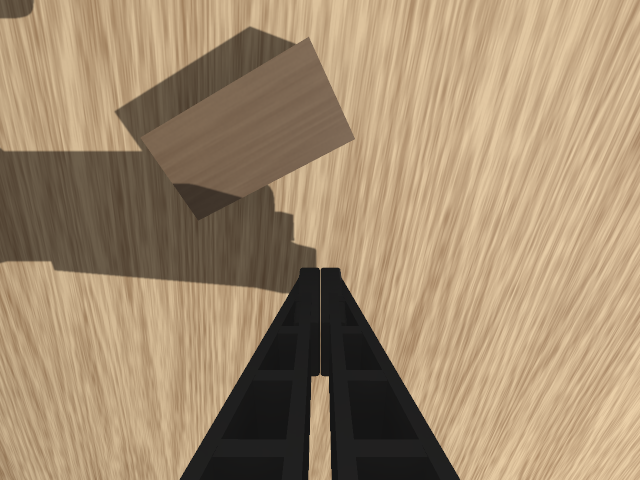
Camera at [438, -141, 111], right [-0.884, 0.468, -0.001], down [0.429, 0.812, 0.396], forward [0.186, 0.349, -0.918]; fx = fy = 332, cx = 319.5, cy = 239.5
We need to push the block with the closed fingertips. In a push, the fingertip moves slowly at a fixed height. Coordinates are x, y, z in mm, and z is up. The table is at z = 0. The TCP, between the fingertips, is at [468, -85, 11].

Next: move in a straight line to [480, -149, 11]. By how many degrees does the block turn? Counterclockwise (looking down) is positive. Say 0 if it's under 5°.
-57

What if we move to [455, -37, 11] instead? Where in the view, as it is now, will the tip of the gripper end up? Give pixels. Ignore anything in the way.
[405, 371]

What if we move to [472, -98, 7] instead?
[290, 262]
